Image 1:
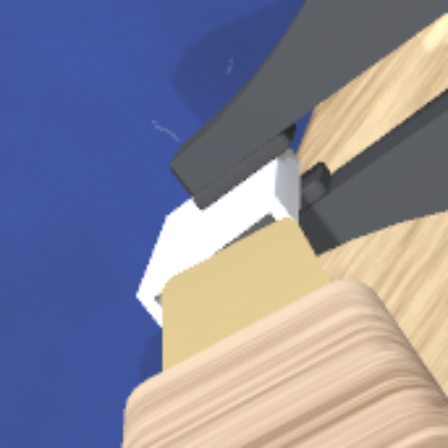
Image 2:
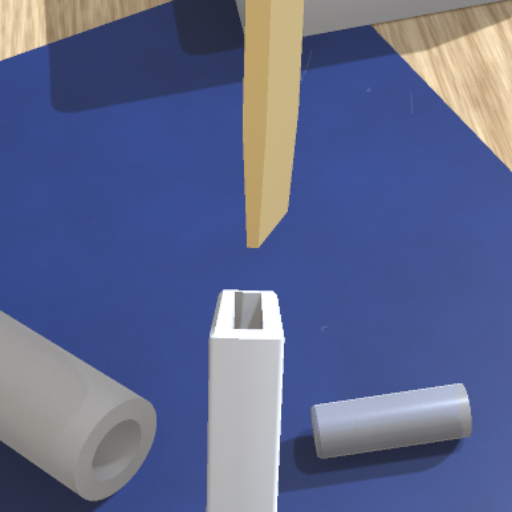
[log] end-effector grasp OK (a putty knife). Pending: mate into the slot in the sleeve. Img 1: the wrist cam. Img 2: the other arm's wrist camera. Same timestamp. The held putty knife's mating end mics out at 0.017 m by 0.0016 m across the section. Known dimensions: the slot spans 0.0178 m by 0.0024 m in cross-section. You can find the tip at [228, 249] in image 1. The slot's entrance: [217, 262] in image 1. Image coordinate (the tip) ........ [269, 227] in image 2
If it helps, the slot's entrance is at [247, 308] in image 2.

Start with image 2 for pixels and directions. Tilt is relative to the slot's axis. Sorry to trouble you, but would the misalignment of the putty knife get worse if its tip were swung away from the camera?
Yes
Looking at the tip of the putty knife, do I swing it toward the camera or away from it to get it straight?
Toward
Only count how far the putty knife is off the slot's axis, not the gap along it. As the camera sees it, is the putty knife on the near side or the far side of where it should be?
the near side
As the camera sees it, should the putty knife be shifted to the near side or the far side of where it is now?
the far side
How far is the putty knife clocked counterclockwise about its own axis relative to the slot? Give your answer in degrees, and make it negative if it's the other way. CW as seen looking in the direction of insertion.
-10
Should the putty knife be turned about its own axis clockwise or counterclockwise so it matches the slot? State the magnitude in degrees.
10° counterclockwise
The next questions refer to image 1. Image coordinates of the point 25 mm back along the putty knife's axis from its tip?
[238, 287]
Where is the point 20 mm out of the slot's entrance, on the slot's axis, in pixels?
[208, 304]
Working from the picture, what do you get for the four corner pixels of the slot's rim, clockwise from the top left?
[152, 298], [270, 211], [282, 227], [165, 313]
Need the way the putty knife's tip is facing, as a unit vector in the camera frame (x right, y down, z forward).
[-0.12, -0.17, 0.98]
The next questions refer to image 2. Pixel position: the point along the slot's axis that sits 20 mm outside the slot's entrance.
[255, 46]
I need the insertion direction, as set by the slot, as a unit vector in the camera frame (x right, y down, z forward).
[-0.03, 0.95, 0.32]
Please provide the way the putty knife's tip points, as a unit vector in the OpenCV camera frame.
[-0.04, 0.91, 0.42]
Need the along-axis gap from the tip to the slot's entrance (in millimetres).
6.9
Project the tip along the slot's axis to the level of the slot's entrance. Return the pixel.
[266, 316]
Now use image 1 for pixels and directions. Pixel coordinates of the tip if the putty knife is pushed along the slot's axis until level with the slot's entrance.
[231, 237]
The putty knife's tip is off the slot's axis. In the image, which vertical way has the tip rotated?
Down
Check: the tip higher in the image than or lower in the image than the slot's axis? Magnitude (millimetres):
3.1 mm higher
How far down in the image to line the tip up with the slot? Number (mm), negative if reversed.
3.1
